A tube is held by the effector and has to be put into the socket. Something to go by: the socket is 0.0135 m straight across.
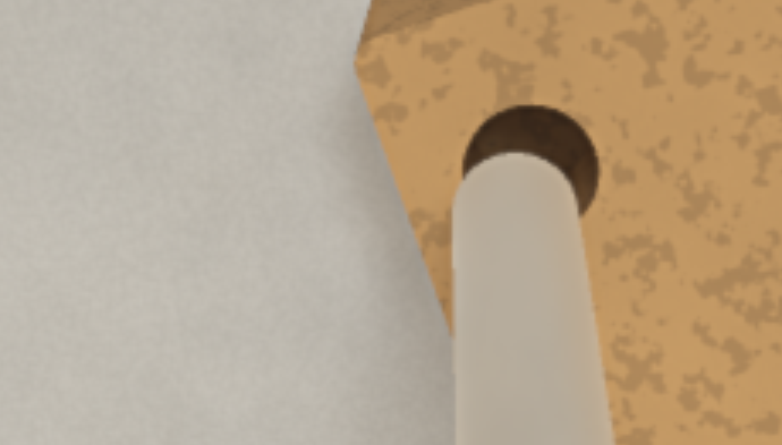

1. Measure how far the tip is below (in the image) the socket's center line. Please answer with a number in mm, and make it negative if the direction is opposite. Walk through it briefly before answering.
Tip at [514, 214], socket at [530, 172]
Gap along the axis ≈ 21.4 mm
Pushed straight in, it lands at [517, 154]
Its miss has a component of 17.5 px toward the top of the picture
Scale that way ≈ 10.03 px/mm
Offset = 17.5 / 10.03 = 1.7 mm
So: -1.7
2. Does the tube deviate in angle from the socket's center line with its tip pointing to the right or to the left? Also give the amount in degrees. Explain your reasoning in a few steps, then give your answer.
Tip at [514, 214]
50 mm back along its center line: [531, 403]
If it were straight, that would be at [506, 396]
The difference has a component of 24.5 px to the right
At about 13.4 px/mm, that's 24.5 / 13.4 = 1.8 mm
Its rear end leans asin(1.8 / 50) = 2° that way, so its tip points to the left
So: left, 2°
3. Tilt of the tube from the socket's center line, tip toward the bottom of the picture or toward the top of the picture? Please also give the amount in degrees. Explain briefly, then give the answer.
Tip at [514, 214]
50 mm back along its center line: [531, 403]
If it were straight, that would be at [506, 396]
The difference has a component of 8.1 px toward the bottom of the picture
At about 12.67 px/mm, that's 8.1 / 12.67 = 0.6 mm
Its rear end leans asin(0.6 / 50) = 1° that way, so its tip points toward the top of the picture
So: up, 1°
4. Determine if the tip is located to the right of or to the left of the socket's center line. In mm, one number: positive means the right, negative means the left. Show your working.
Tip at [514, 214], socket at [530, 172]
Gap along the axis ≈ 21.4 mm
Pushed straight in, it lands at [517, 154]
Its miss has a component of 13.1 px to the left
Scale that way ≈ 10.25 px/mm
Offset = 13.1 / 10.25 = 1.3 mm
So: -1.3
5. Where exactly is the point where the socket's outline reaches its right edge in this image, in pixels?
[599, 172]
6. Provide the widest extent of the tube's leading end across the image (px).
125 px
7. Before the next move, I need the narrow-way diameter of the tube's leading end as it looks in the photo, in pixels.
120 px
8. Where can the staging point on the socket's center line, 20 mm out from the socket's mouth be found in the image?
[529, 228]
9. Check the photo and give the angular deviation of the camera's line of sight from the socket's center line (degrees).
15°
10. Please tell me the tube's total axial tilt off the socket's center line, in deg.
2°
